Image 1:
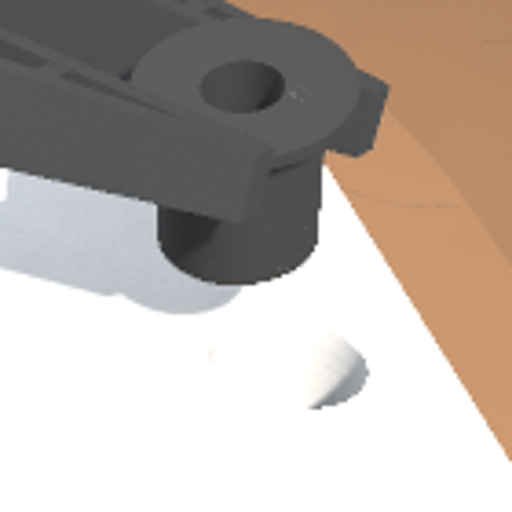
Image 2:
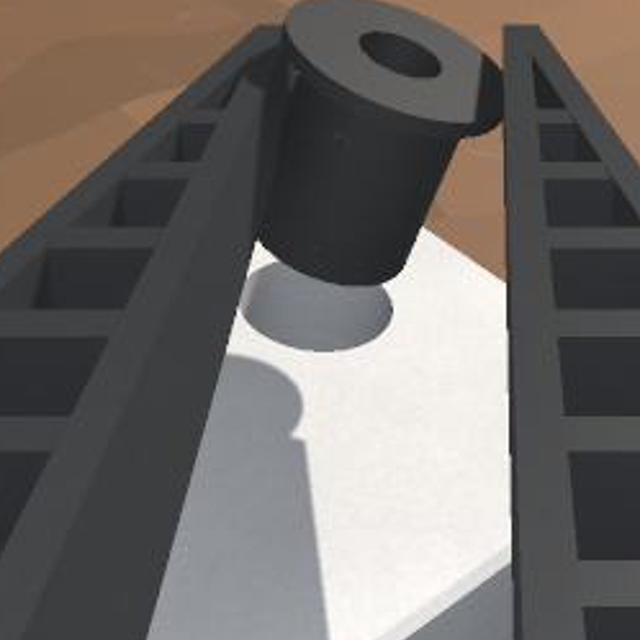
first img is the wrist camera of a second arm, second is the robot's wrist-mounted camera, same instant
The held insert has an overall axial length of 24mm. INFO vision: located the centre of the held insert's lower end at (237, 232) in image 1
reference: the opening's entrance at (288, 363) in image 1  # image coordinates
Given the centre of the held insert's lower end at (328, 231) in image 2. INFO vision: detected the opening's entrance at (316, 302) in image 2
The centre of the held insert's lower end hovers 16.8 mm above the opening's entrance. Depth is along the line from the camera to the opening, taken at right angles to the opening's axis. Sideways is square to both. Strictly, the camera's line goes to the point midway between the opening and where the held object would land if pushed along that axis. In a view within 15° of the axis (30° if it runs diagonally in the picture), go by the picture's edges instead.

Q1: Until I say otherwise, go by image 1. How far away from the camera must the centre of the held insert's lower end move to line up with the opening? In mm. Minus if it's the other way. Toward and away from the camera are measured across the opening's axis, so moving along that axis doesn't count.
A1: -3.6
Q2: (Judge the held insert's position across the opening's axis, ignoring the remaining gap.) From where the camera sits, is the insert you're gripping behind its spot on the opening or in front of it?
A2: Behind
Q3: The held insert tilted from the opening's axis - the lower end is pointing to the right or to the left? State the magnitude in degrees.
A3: 5 degrees right
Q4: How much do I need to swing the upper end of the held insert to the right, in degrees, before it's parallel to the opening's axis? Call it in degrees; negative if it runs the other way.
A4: 5
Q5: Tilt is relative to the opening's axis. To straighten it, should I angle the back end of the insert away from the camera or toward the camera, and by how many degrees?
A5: Away from the camera, 11 degrees
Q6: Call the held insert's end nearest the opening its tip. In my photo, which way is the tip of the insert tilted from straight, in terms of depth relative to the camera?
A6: Away from the camera
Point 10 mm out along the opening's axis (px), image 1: (300, 301)
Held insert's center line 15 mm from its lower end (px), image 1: (240, 144)
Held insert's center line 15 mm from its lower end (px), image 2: (371, 124)
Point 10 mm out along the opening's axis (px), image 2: (326, 235)
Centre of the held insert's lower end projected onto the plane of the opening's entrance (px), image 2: (310, 349)
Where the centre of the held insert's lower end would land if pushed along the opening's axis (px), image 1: (219, 337)
